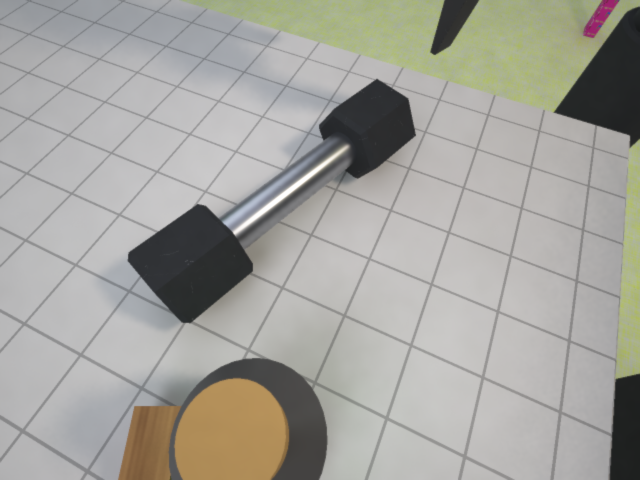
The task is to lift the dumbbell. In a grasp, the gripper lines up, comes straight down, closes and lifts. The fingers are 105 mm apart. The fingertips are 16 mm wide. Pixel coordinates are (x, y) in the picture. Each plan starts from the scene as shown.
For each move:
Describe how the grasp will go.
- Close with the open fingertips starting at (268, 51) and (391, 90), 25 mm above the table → The fingers miss it, and close on air.
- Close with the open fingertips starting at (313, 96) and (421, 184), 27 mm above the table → It slips out of the fingers as they lift.
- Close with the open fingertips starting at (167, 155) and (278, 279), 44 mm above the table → It slips out of the fingers as they lift.
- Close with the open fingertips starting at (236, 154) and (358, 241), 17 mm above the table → It's held firmly, and lifts cleanly.
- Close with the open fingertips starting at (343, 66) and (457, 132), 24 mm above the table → The fingers miss it, and close on air.
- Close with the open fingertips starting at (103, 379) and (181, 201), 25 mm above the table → It slips out as the fingers close.
